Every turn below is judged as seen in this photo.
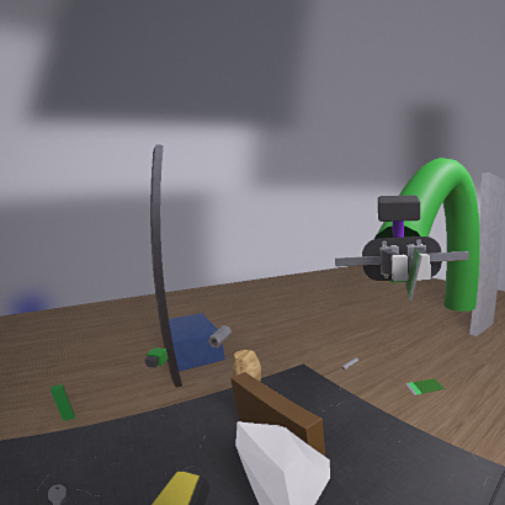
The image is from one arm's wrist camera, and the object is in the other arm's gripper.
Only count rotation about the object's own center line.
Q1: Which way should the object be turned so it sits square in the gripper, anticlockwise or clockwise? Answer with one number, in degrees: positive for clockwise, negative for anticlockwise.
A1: -15
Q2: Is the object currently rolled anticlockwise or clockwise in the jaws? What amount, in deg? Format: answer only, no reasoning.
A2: clockwise, 15°
